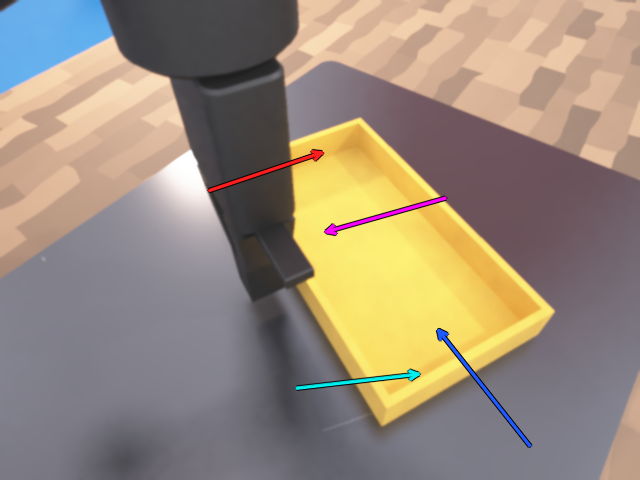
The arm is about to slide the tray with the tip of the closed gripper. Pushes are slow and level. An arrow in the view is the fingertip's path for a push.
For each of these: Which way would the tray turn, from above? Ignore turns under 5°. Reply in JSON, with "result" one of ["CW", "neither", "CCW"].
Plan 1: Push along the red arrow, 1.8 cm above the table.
{"result": "CW"}
